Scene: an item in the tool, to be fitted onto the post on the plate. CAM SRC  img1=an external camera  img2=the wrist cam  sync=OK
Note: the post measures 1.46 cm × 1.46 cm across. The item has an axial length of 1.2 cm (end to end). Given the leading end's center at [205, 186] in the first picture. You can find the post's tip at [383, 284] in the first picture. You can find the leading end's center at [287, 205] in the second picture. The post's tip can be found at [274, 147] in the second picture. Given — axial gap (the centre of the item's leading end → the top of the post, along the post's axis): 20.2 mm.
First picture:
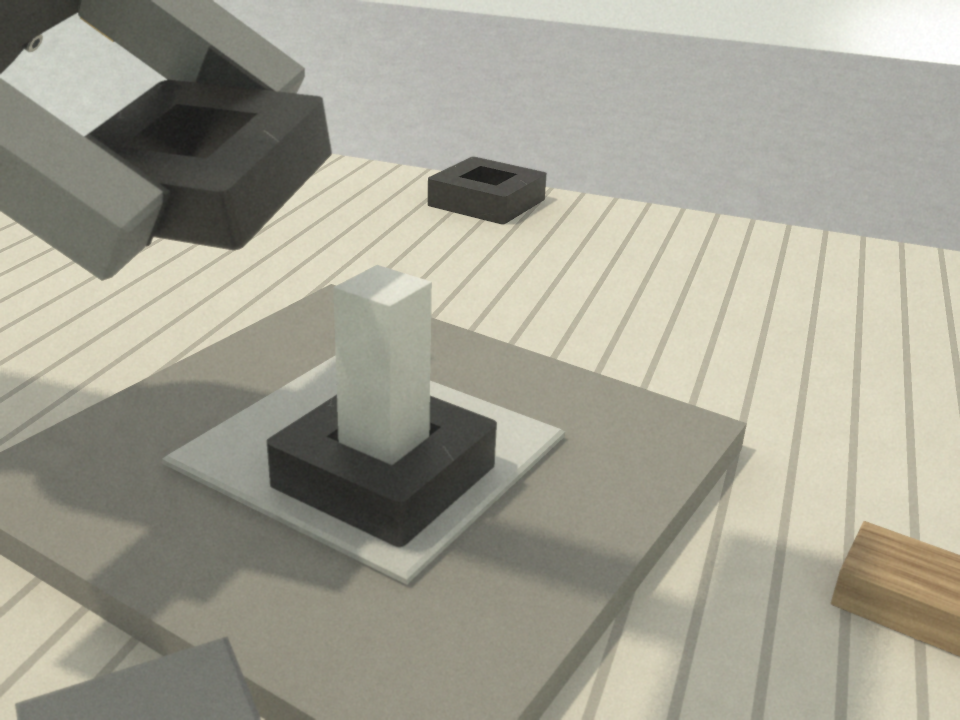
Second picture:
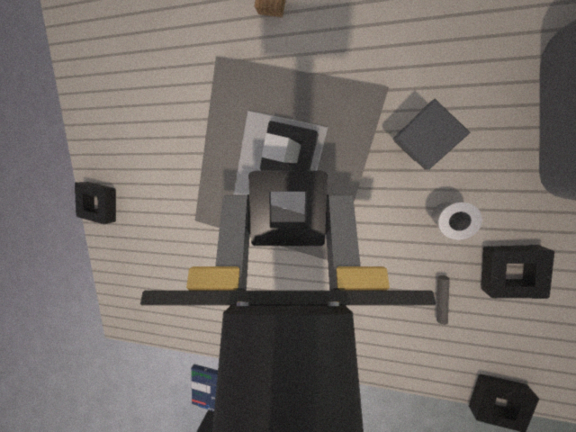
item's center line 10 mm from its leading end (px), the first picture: [193, 140]
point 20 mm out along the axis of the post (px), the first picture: [382, 192]
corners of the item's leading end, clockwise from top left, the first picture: [65, 223], [177, 132], [335, 152], [240, 252]
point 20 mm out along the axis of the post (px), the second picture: [265, 144]
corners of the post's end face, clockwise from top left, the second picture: [266, 133], [288, 138], [283, 162], [261, 156]
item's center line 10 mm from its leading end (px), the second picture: [287, 209]
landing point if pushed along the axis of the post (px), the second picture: [294, 200]
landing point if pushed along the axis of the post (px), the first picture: [215, 280]

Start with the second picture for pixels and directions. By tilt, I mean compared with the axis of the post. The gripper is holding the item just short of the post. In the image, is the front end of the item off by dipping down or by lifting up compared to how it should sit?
up

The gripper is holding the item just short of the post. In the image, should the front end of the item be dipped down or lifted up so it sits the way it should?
down

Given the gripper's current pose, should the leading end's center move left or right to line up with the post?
left

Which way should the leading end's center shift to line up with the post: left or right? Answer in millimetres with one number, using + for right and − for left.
-12.4

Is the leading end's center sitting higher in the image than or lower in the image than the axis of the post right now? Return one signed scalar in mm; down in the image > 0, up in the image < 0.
32.3

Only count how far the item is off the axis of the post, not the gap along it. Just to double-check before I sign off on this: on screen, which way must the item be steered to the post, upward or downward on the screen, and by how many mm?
Upward, 32.3 mm

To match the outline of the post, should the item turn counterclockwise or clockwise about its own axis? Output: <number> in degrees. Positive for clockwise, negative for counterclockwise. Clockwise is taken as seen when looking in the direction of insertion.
13

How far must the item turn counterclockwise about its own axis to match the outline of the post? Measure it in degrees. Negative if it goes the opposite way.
-13

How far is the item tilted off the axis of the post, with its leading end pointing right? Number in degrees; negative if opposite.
-12

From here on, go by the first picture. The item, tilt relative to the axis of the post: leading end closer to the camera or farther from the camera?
farther

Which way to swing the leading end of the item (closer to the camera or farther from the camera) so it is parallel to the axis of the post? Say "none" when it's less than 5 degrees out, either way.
closer

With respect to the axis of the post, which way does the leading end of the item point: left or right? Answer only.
right

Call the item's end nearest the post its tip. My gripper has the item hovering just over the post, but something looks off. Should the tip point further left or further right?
Further left.
